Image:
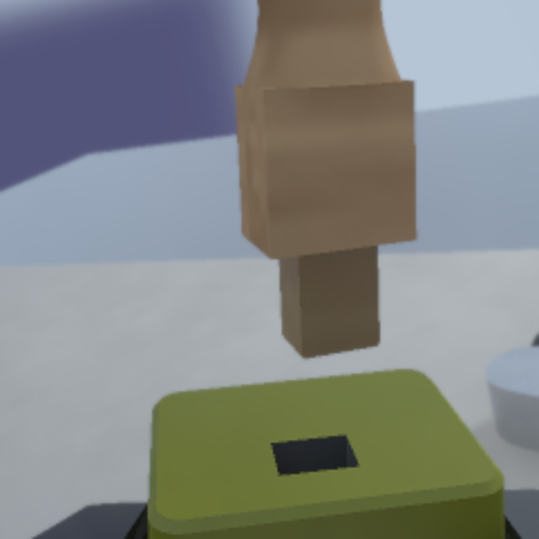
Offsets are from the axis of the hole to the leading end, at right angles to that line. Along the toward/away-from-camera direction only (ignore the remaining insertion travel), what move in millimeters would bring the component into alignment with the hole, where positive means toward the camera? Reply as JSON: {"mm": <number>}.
{"mm": -2.0}

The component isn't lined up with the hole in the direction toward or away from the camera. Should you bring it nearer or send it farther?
Farther

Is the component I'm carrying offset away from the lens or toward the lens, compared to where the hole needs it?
It's offset toward the lens.

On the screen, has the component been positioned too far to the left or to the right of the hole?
It has been positioned too far to the right.

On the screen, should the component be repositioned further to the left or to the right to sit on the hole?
It should be repositioned further to the left.

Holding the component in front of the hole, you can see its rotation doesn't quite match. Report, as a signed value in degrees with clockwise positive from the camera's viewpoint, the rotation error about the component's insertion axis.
-10.3 degrees
